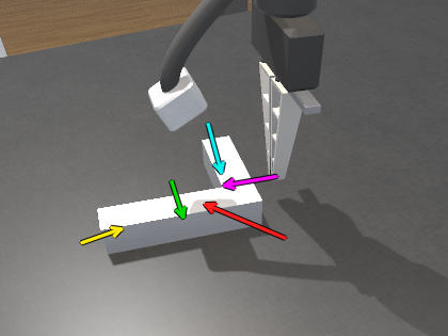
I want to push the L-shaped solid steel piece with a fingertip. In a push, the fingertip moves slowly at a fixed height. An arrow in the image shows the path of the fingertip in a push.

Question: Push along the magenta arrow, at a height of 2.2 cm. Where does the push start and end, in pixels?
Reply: From (276, 176) to (224, 185)

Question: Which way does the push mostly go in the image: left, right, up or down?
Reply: left

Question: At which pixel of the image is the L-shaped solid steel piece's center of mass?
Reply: (200, 199)

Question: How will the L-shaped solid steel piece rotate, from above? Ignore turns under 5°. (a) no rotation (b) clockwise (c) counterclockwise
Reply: a
